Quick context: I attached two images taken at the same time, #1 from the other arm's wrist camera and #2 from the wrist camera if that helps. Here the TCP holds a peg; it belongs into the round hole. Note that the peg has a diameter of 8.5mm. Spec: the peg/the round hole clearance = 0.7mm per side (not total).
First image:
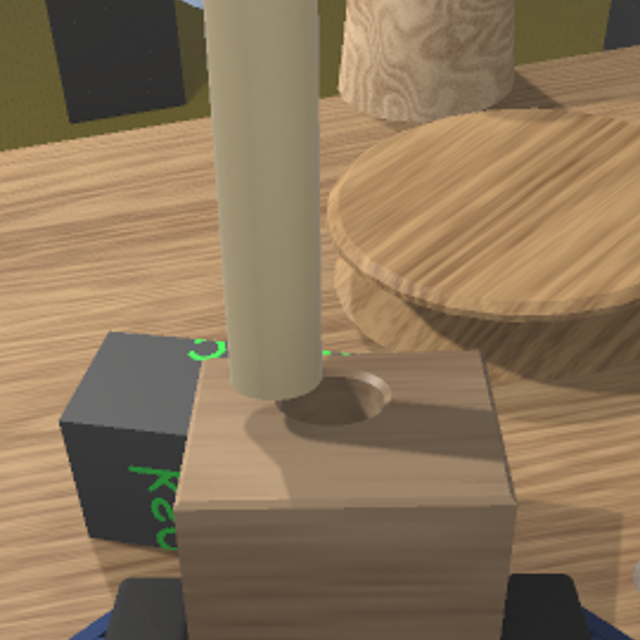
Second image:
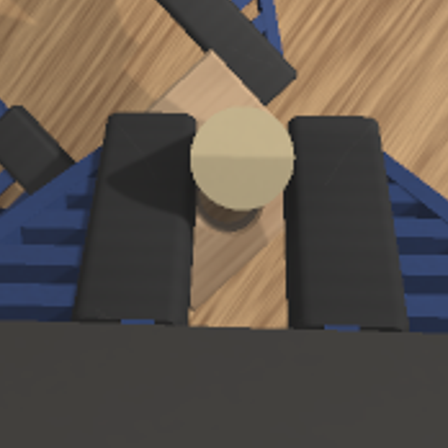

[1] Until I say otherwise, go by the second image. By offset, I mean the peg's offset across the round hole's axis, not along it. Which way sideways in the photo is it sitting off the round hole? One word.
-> right

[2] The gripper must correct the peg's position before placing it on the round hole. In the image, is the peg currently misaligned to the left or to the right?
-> To the right

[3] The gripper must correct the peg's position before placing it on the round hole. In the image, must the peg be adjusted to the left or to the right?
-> To the left

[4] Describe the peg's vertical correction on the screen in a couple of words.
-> Move it down
